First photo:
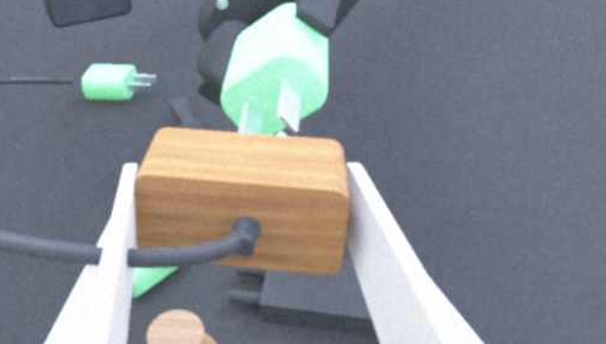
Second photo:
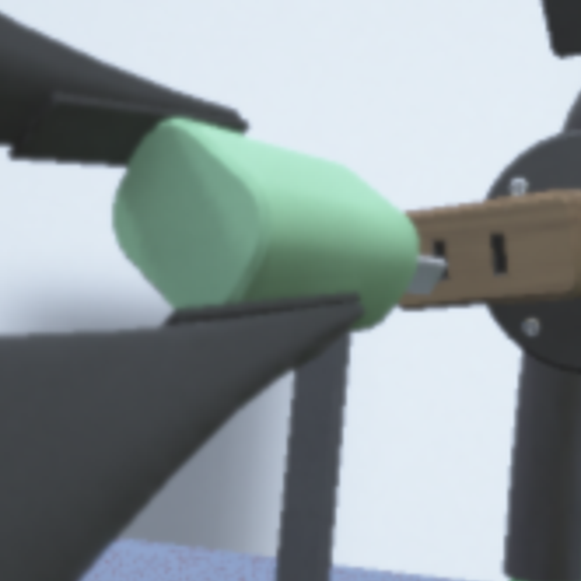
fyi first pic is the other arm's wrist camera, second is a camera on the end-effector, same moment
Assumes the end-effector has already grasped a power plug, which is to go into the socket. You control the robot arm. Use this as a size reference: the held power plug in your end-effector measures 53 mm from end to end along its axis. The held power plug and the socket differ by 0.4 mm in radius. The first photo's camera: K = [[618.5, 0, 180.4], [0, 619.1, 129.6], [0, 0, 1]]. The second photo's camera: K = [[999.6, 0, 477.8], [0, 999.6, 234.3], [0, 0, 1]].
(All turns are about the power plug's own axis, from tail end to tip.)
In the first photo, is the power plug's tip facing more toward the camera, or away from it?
toward

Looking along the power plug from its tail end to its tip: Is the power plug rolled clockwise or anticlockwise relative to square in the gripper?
anticlockwise

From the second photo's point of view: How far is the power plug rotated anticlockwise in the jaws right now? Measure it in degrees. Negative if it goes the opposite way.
18
